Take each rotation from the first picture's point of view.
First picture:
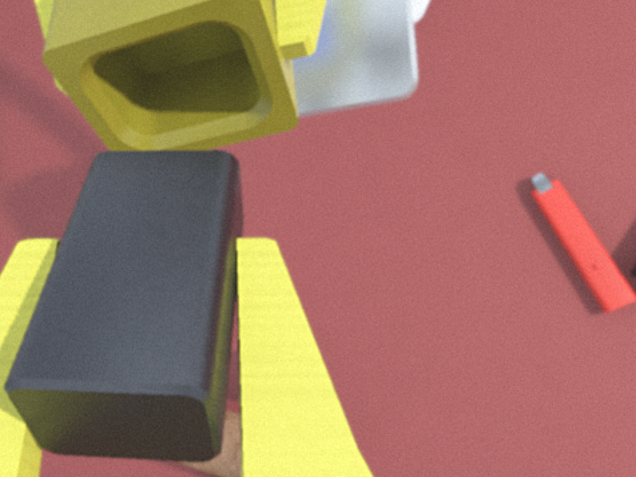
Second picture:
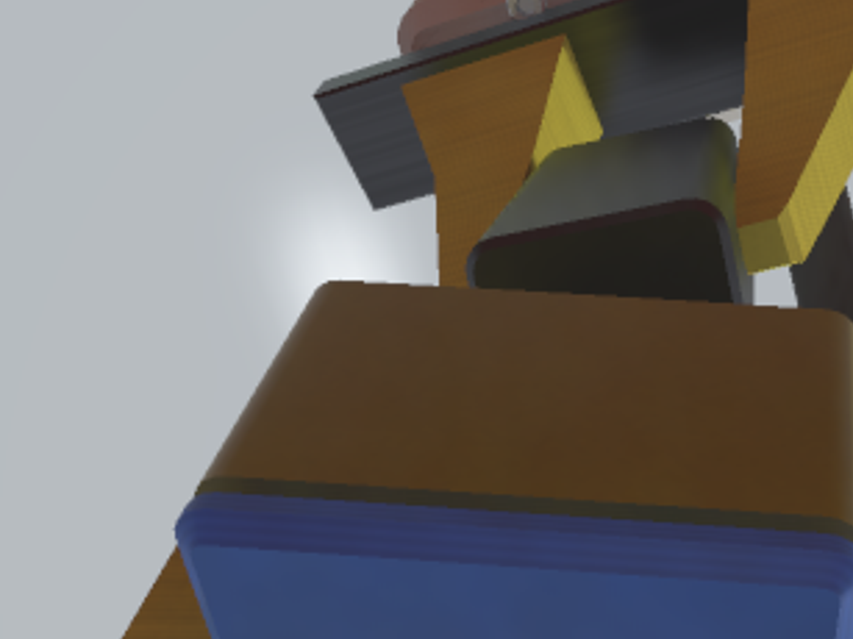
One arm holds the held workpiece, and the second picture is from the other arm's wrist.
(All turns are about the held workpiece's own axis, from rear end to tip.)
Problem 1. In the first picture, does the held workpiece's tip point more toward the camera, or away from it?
away

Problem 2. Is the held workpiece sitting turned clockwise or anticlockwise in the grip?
anticlockwise
